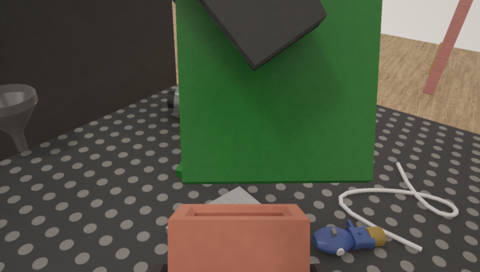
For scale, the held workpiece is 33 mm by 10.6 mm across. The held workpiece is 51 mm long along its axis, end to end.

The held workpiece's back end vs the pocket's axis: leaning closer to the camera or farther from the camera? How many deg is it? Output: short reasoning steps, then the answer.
Tip at [273, 176]
20 mm back along its center line: [274, 68]
If it were straight, that would be at [273, 70]
The difference has a component of 3.8 px closer to the camera
At about 1.23 px/mm, that's 3.8 / 1.23 = 3.1 mm
Its back end leans asin(3.1 / 20) = 9° that way, so its tip points farther from the camera
So: Closer, 9°

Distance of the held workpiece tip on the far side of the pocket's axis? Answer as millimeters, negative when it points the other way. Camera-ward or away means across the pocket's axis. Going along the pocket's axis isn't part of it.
-57.3

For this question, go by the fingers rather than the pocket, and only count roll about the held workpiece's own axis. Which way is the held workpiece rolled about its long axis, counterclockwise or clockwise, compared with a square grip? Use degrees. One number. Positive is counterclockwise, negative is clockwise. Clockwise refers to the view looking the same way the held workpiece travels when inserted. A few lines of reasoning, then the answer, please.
Across its tip, its midline runs from [190, 176] to [357, 175]
Square in the fingers, that would run from [190, 176] to [357, 175]
So it's rolled about 0°
So: 0

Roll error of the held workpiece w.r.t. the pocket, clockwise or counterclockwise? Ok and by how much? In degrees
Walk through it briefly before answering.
Across its tip, its midline runs from [190, 176] to [357, 175]
Matched to the pocket, that would run from [190, 176] to [357, 175]
So it's rolled about 0°
So: 0°
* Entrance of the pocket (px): [238, 211]
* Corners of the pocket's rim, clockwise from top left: [195, 207], [282, 207], [286, 214], [190, 214]

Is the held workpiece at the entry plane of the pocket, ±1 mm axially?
No
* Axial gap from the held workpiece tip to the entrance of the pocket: 20.0 mm
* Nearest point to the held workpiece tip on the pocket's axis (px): [238, 157]
